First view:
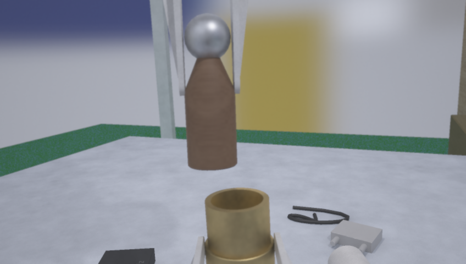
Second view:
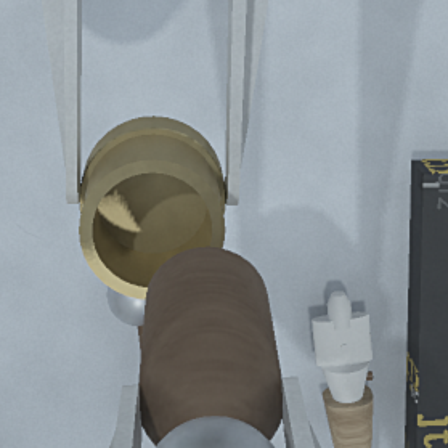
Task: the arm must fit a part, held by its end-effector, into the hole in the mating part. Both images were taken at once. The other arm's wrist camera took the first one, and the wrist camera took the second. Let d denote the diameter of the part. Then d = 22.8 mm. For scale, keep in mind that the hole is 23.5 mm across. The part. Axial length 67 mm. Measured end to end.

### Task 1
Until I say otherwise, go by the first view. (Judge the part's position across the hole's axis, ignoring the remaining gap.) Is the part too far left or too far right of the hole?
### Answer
left

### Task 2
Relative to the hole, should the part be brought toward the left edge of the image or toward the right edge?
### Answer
It should be brought toward the right edge.

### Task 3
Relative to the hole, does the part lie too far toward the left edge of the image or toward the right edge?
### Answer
It lies too far toward the left edge.

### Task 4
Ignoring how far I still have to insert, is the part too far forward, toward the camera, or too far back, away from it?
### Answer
It's too far back.

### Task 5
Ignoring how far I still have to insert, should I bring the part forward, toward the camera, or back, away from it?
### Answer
I should bring it forward.

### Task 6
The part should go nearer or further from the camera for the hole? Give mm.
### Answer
Nearer, 9.6 mm.

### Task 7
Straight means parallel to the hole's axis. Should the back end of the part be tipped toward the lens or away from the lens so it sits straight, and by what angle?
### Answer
Toward the lens, 3°

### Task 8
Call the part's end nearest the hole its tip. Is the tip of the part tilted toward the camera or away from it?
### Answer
toward

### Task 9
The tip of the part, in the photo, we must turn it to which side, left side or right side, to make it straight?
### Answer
right

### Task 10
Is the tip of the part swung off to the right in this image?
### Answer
No.
